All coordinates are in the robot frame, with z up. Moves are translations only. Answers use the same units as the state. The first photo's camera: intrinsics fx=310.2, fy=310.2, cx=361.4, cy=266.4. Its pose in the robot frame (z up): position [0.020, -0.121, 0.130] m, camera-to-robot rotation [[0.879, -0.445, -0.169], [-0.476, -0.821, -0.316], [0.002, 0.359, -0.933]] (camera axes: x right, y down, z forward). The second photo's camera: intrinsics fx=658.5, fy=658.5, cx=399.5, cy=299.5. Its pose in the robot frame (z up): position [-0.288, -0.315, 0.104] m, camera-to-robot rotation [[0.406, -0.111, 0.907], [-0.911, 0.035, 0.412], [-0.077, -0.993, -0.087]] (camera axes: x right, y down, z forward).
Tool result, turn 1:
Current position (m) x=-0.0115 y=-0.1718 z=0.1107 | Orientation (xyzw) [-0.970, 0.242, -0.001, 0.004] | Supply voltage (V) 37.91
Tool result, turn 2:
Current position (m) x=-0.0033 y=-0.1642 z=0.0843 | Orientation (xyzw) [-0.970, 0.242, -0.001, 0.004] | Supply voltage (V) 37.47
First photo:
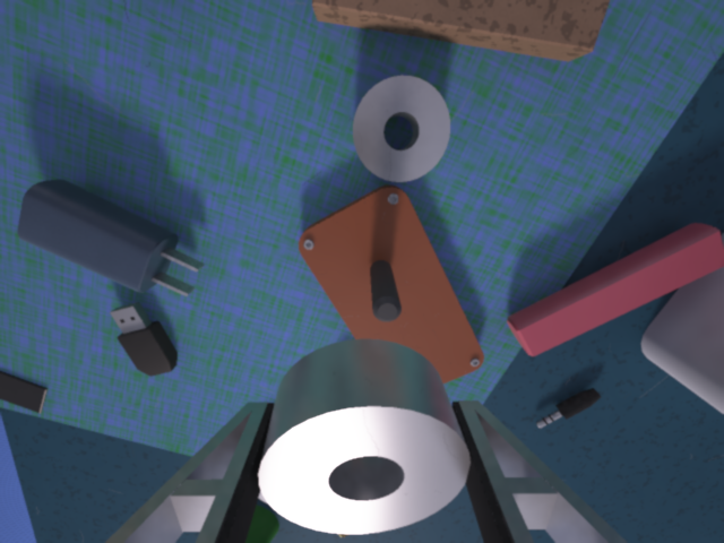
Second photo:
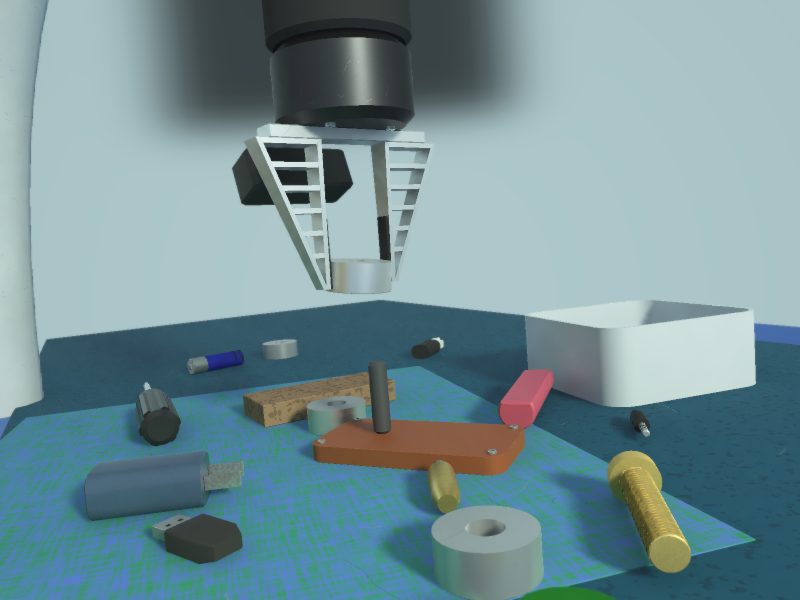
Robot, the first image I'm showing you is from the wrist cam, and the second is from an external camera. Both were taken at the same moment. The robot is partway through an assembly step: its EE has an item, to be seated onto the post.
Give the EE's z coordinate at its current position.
0.0843 m
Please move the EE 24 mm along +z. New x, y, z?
x=-0.0033 y=-0.1642 z=0.1083
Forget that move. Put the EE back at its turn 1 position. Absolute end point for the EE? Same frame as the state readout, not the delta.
x=-0.0115 y=-0.1718 z=0.1107
